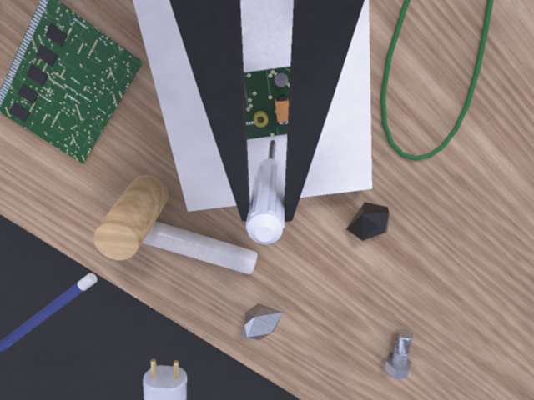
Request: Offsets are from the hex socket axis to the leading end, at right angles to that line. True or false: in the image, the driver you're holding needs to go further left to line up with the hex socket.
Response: True
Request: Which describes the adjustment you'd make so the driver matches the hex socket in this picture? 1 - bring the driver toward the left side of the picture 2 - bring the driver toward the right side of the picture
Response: 1
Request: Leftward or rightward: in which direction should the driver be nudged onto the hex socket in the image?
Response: Leftward
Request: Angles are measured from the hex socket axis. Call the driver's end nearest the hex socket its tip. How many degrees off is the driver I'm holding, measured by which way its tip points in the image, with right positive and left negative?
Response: 2°
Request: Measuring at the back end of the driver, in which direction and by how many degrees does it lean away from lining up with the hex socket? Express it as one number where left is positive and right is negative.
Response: +2°
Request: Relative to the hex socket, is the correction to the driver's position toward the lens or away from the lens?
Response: Toward the lens
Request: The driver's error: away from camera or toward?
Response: Away from the camera.
